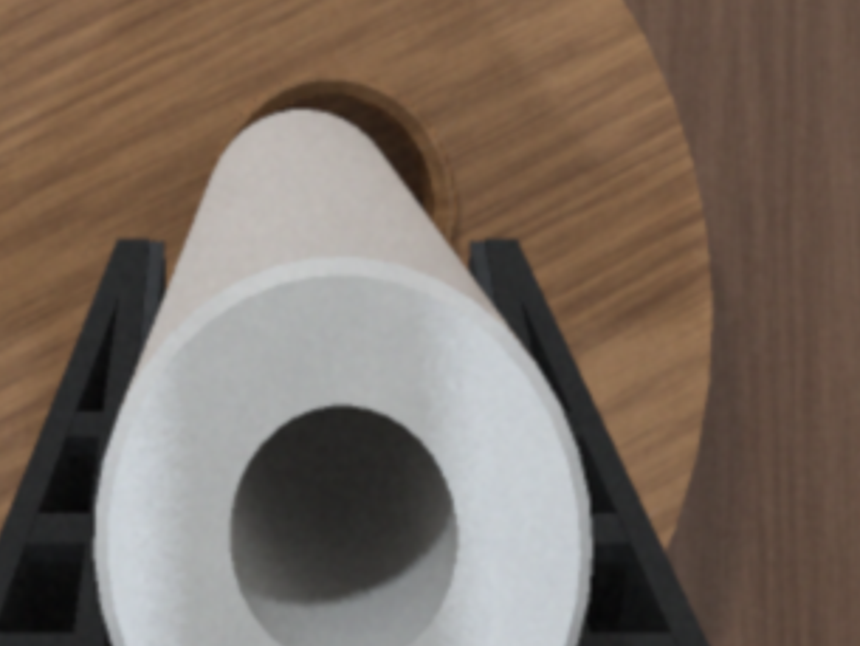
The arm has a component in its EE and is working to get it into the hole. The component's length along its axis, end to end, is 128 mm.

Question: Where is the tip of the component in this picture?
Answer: (302, 214)

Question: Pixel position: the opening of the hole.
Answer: (333, 202)

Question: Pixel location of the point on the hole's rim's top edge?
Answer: (331, 93)

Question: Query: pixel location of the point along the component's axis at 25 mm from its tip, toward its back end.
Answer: (306, 241)

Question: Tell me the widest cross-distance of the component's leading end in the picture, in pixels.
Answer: 212

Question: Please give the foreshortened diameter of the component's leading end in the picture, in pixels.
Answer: 194

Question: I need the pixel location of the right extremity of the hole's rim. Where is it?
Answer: (435, 202)

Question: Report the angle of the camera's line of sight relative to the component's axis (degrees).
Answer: 7.4

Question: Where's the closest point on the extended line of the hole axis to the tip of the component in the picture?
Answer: (336, 206)

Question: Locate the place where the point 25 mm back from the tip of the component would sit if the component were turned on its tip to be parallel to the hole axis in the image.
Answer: (307, 226)

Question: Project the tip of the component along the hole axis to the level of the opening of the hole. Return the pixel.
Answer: (300, 209)

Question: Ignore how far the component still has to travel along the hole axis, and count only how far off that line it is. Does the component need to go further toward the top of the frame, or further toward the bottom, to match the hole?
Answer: Further toward the top

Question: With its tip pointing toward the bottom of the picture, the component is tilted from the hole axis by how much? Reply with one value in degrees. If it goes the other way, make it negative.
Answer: -4.0

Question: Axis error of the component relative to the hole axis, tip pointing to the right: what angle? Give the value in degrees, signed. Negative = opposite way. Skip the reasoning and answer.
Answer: 0.3
